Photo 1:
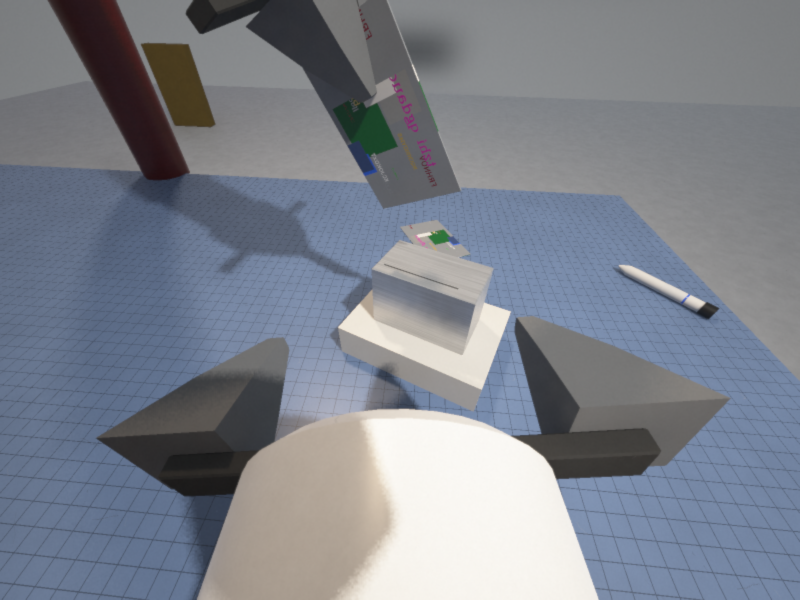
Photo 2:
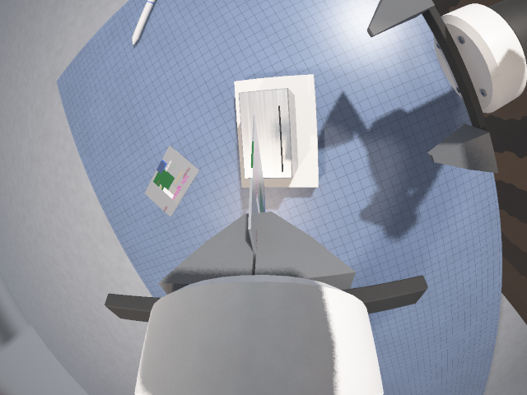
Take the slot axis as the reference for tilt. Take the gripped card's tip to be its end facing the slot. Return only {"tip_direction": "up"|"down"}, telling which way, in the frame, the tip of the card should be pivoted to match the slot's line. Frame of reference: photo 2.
{"tip_direction": "down"}

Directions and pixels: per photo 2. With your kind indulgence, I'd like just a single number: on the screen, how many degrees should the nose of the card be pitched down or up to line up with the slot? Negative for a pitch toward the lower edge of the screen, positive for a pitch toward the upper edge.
-24.7°

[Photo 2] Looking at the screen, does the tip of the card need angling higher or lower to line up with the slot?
Lower

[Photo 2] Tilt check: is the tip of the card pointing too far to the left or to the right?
left

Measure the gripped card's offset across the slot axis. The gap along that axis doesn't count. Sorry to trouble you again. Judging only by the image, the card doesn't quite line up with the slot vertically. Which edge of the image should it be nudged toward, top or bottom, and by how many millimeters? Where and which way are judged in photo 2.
Top, 6.9 mm

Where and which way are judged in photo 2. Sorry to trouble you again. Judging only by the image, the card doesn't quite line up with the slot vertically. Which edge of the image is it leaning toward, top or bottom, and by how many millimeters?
Bottom, 6.9 mm

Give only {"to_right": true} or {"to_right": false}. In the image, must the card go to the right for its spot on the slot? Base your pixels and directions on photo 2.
{"to_right": true}

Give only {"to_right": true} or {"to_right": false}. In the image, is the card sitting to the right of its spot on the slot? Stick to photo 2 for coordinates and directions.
{"to_right": false}

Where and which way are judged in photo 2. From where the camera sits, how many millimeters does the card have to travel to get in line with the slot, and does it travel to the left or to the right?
5.8 mm, to the right
